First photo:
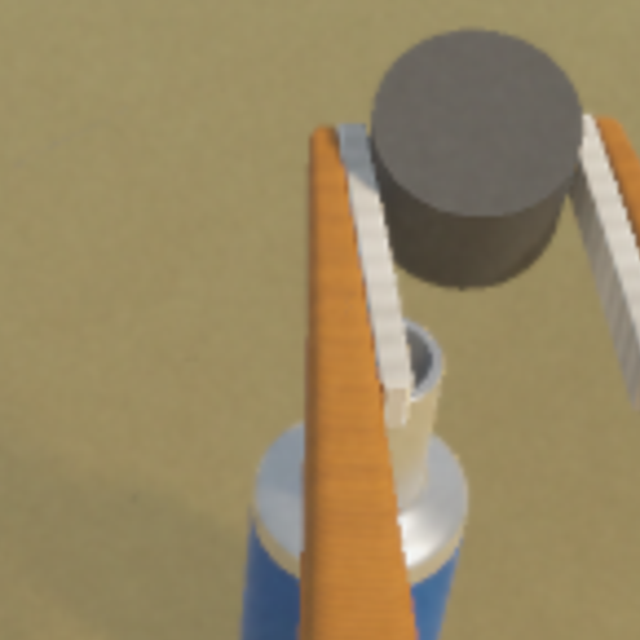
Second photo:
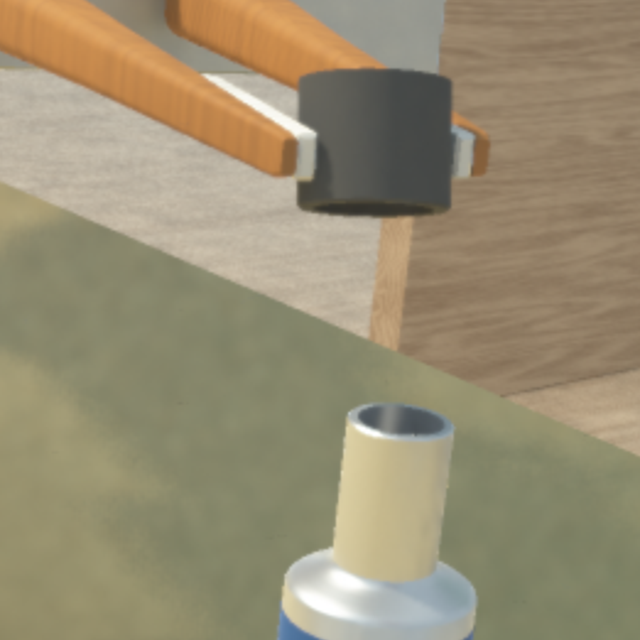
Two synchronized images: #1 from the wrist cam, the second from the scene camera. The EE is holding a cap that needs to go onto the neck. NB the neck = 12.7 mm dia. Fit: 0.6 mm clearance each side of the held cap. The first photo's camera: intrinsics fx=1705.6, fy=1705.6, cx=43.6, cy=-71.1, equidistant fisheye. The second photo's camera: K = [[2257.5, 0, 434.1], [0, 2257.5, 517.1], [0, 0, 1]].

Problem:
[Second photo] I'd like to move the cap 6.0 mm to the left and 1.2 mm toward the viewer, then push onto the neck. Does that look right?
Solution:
No. That move goes the wrong way. Swing the cap's rear end 6° to the right and 20° toward the viewer, pivoting on its bottom. Move the cap 6.0 mm to the right and 1.2 mm toward the viewer. Then guide it straight on.
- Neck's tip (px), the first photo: (380, 357)
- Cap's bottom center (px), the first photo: (462, 201)
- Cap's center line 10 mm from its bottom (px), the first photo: (473, 147)
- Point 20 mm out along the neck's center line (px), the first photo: (399, 210)
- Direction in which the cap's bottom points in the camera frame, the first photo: [0.12, 0.59, 0.80]
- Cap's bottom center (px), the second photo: (373, 209)
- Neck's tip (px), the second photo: (401, 420)
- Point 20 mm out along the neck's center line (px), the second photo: (420, 256)
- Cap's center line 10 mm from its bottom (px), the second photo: (374, 121)
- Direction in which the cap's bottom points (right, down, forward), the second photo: [-0.01, 1.00, 0.02]
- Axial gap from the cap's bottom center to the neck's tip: 24.5 mm
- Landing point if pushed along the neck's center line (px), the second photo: (351, 411)
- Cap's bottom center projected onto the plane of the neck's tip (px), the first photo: (432, 384)
